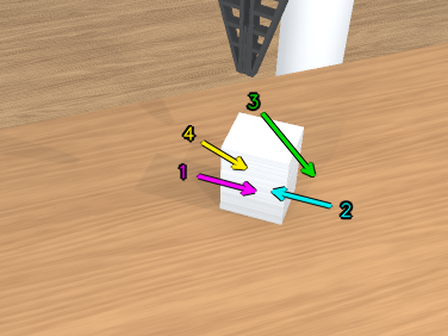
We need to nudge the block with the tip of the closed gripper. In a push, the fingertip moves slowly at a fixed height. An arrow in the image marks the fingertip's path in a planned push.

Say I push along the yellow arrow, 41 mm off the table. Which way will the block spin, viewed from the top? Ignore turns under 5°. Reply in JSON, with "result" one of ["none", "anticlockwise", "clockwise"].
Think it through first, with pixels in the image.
The push goes from (203, 142) to (244, 167).
In the image, it goes mostly right.
The center of mass is at (260, 169). Projected to the push's height, it's at (260, 164).
The push's line passes below the center of mass.
Pushing right, below the center of mass, turns it counterclockwise.
Answer: {"result": "anticlockwise"}
